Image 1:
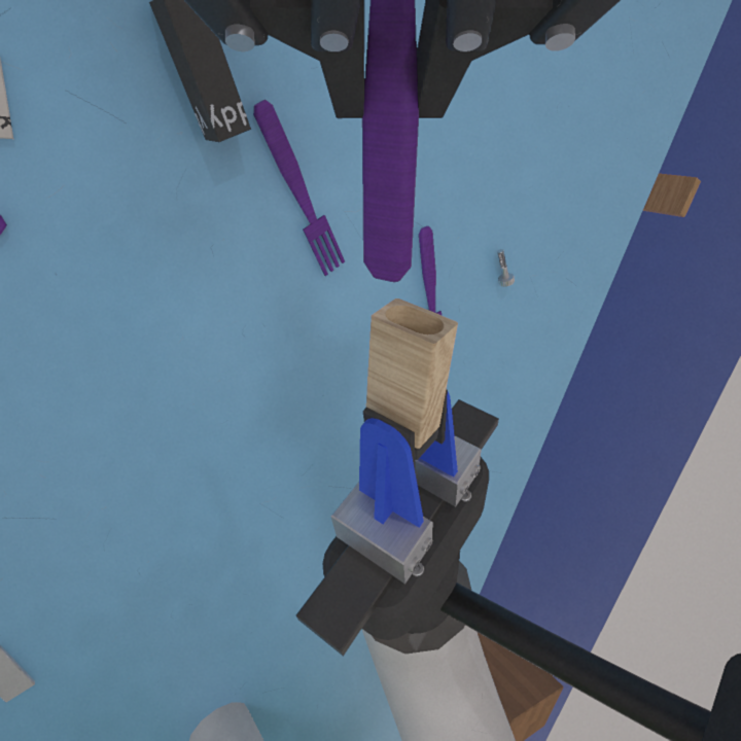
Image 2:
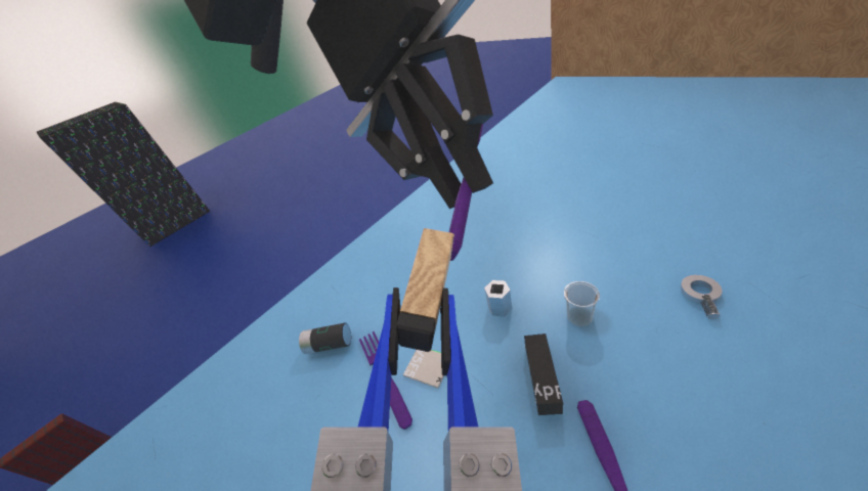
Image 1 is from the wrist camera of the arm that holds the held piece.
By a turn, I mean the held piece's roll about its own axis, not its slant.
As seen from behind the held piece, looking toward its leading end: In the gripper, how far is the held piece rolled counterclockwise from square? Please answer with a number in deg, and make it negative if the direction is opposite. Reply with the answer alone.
-26

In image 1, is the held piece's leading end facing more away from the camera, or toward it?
Away

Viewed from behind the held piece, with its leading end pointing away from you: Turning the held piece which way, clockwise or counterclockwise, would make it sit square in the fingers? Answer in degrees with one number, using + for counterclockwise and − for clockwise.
26

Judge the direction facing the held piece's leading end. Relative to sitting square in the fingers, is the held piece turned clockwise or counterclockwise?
Counterclockwise
